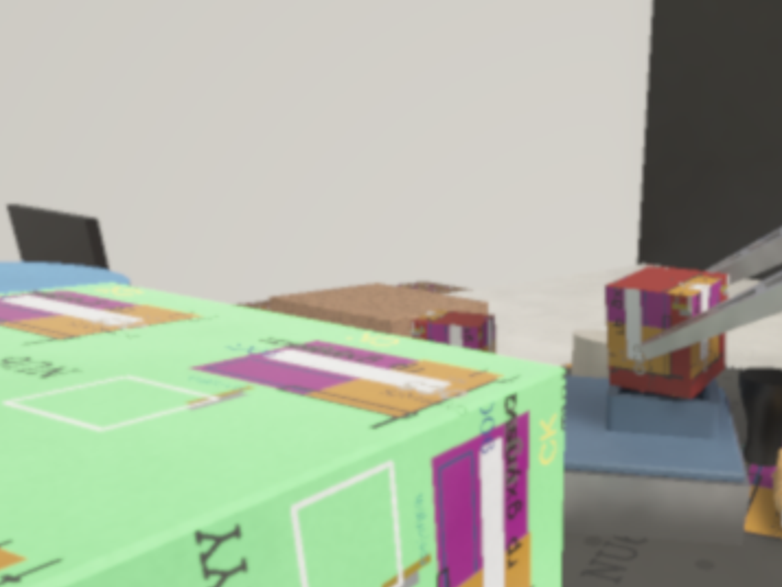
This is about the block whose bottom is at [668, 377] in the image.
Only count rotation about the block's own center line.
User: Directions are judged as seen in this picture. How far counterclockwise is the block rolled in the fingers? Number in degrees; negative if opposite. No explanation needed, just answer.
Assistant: -25

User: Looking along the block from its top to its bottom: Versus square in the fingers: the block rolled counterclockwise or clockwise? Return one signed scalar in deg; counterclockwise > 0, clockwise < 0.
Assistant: -25

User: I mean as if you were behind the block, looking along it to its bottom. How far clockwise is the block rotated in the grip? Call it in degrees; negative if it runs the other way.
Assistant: 25
